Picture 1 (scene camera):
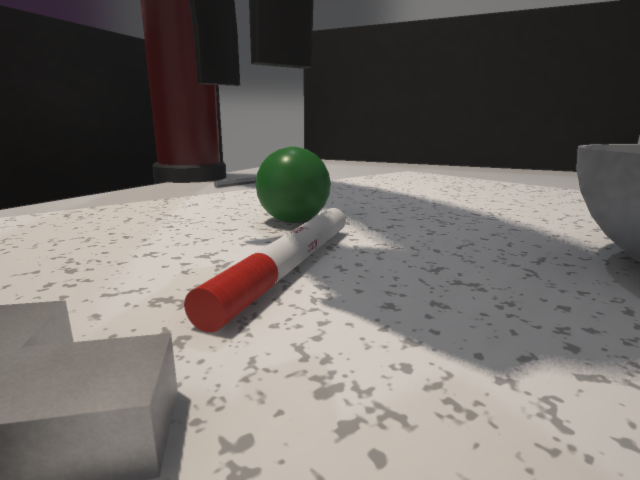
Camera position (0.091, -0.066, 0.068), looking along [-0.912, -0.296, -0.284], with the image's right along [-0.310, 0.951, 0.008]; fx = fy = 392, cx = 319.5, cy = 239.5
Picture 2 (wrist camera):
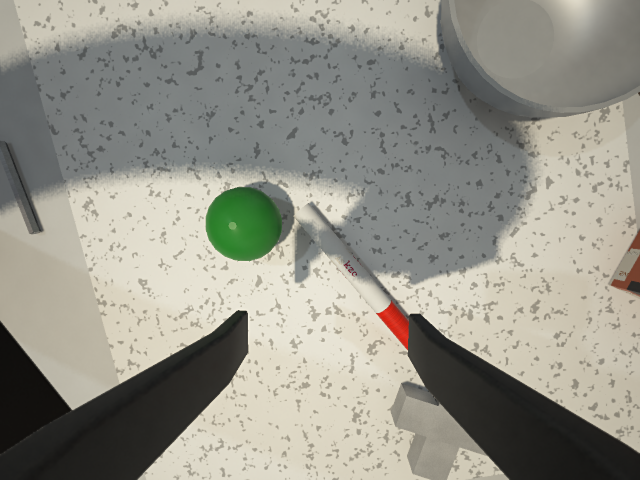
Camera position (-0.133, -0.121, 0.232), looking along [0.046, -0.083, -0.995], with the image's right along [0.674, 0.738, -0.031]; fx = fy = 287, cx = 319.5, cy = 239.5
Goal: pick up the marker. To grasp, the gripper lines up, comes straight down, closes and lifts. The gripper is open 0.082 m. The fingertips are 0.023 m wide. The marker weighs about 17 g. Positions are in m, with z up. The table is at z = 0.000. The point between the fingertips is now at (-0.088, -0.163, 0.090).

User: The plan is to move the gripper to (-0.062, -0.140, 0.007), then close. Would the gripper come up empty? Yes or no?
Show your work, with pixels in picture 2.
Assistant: Open fingertips: (320, 294) and (423, 296)
Their height above the table: 0.007 m
Way in: clear.
The fingers overlap it by 0.009 m from their tips.
Width at the pads: 0.037 m
Once gripped, the pads press on it head-on.
Weight: about 17 g
Center of mass: (359, 277), 0.022 m horizontally from the middle of where it's gripped
The pads can hold that.
Answer: No
